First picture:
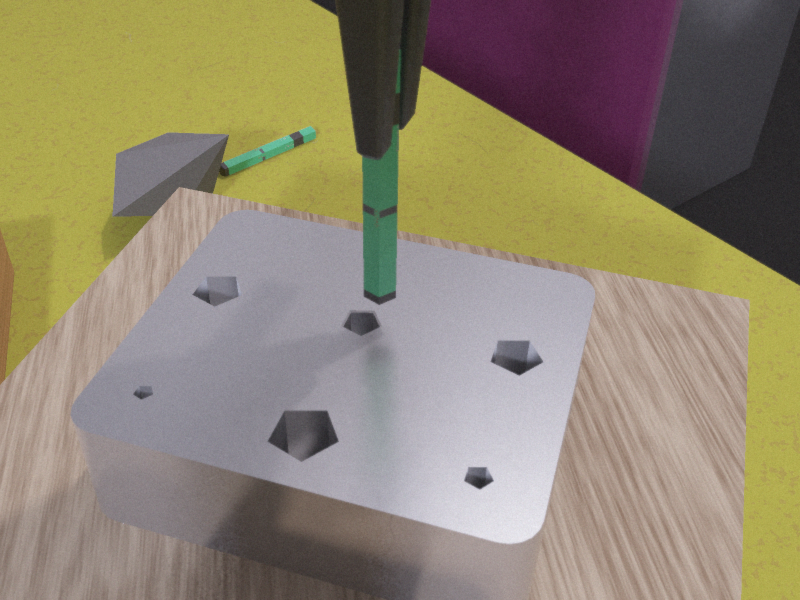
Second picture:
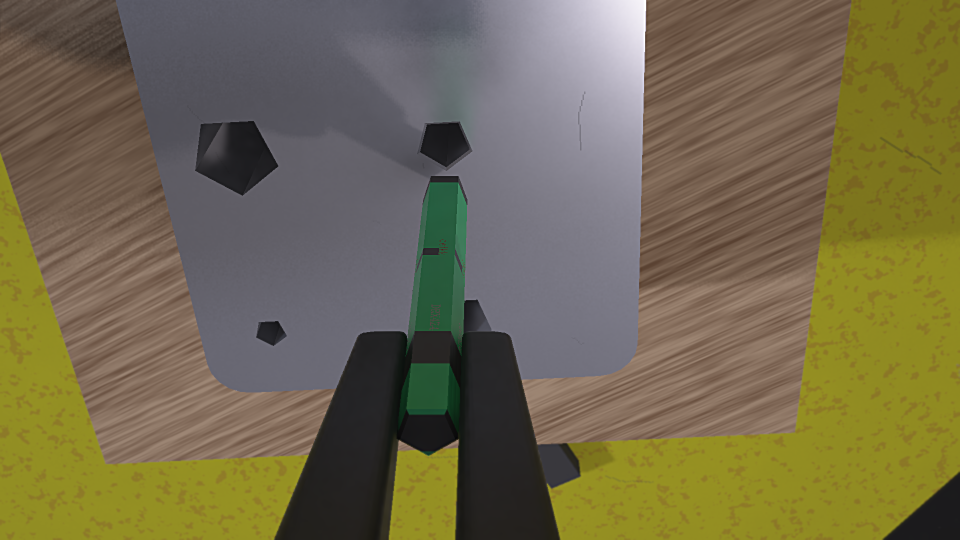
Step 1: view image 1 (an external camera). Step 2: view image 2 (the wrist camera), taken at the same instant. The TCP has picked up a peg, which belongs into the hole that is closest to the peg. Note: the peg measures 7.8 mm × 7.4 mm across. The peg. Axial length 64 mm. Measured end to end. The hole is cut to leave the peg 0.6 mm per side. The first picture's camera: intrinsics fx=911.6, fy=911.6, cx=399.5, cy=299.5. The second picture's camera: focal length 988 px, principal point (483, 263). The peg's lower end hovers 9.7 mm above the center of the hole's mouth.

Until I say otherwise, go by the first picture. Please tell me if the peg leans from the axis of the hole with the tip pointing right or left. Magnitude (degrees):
0 degrees

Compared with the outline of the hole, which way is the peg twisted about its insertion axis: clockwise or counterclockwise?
It's twisted clockwise.

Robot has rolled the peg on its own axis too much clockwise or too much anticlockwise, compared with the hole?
clockwise

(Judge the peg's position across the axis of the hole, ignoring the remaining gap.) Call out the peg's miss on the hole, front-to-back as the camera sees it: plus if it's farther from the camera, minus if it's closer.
-1.4 mm
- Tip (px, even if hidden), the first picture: (380, 295)
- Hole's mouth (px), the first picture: (361, 321)
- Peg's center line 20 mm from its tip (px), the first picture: (380, 228)
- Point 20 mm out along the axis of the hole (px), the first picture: (360, 258)
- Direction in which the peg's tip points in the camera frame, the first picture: [-0.02, 0.76, 0.65]
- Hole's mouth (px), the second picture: (444, 144)
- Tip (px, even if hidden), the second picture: (445, 191)
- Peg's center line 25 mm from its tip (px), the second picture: (439, 264)
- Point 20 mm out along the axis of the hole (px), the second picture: (439, 193)
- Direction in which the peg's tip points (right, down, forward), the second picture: [0.00, -0.51, 0.86]
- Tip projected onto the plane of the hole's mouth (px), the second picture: (446, 168)
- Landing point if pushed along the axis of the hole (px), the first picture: (380, 325)

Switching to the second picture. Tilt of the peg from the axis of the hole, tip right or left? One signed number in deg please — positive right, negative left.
0
